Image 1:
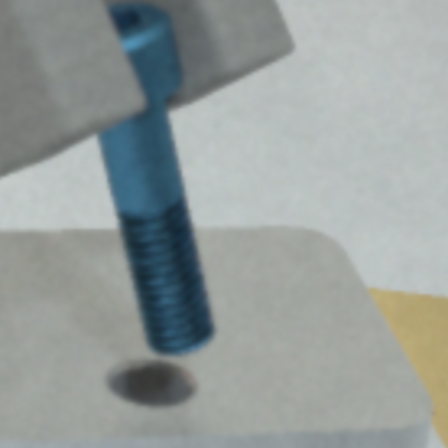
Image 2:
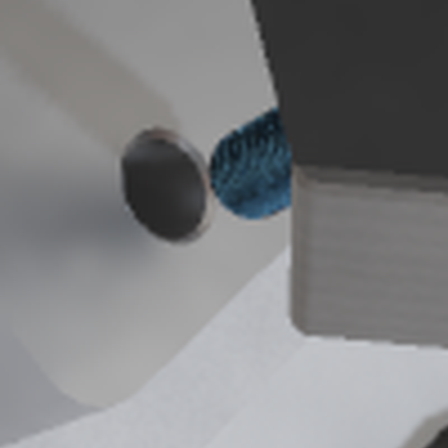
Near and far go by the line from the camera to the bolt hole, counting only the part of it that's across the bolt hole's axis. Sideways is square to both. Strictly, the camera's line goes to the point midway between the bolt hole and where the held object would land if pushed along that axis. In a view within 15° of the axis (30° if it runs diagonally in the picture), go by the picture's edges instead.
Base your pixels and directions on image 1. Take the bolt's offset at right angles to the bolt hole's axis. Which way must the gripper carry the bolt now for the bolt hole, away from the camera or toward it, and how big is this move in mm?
Away from the camera, 2.1 mm.
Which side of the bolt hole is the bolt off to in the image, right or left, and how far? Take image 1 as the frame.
Right, 2.8 mm
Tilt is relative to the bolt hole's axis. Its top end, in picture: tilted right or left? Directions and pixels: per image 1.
left
